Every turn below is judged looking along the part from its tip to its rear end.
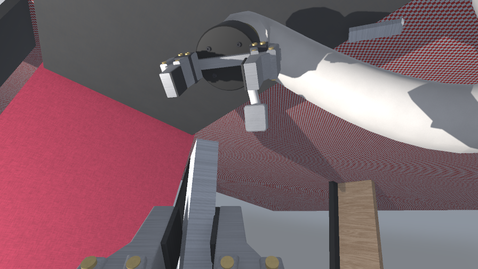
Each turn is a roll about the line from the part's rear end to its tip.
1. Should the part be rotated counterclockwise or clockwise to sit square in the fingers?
Clockwise
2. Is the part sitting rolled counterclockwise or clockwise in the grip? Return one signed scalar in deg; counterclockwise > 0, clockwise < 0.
18
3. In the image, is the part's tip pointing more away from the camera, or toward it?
Away
